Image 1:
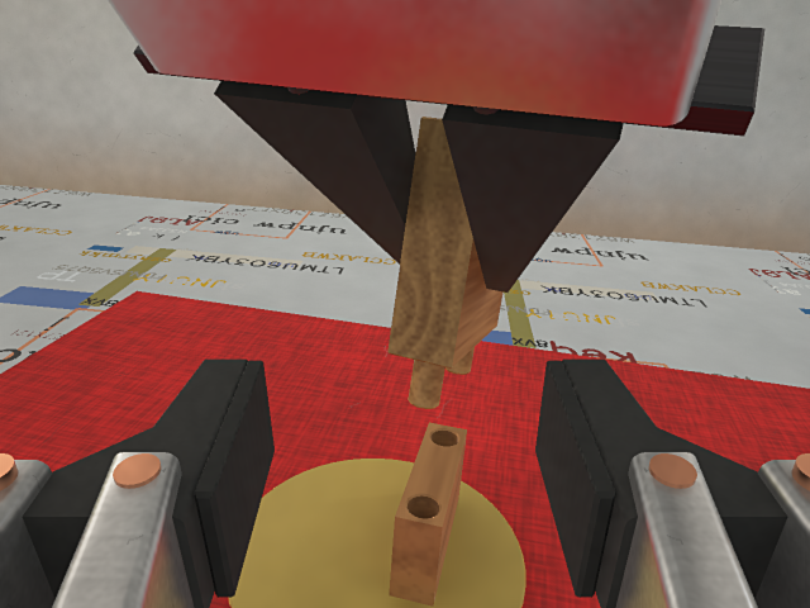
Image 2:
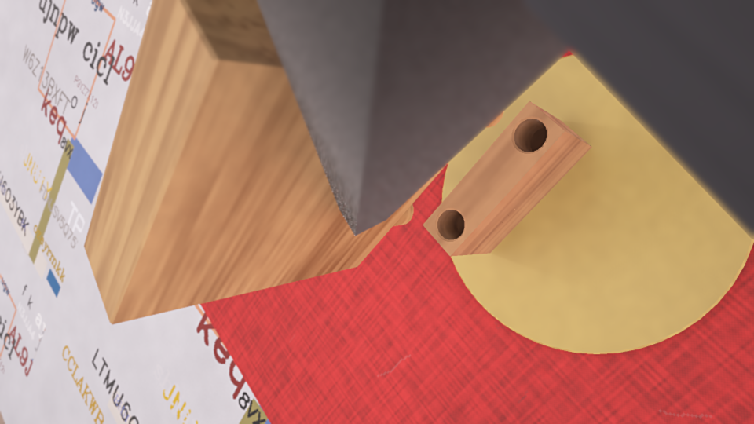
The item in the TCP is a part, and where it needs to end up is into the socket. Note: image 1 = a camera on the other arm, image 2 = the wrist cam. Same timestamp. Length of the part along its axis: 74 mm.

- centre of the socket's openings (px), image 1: [434, 468]
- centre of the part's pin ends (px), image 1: [441, 385]
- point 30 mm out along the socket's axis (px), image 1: [443, 389]
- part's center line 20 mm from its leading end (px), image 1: [452, 321]
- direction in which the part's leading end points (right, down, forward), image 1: [-0.14, 0.97, 0.20]
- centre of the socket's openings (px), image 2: [488, 181]
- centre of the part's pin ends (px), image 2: [442, 162]
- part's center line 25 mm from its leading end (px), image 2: [370, 166]
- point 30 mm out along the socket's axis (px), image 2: [440, 172]
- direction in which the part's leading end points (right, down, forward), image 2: [0.71, -0.10, 0.70]
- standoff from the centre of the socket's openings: 32.9 mm
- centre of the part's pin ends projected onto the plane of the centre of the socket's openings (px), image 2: [494, 175]
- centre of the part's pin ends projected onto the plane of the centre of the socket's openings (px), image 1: [432, 473]
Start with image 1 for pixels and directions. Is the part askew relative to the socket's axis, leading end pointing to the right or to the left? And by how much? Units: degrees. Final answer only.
3° left
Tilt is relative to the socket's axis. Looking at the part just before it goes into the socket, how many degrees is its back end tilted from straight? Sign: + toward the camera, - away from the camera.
-12°
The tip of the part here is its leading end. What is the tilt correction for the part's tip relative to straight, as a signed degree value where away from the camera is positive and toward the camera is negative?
+12°
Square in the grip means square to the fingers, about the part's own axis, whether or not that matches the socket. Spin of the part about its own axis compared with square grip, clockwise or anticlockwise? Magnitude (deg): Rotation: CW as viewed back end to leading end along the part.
0°
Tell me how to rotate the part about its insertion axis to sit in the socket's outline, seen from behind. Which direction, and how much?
Counterclockwise, 7 degrees
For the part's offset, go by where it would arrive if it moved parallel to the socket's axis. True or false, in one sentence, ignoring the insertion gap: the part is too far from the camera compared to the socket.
False, it is not too far from the camera.
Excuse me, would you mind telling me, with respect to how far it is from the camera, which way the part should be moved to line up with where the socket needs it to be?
Farther from the camera
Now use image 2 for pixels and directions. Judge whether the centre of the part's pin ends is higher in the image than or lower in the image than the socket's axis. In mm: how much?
2.4 mm higher
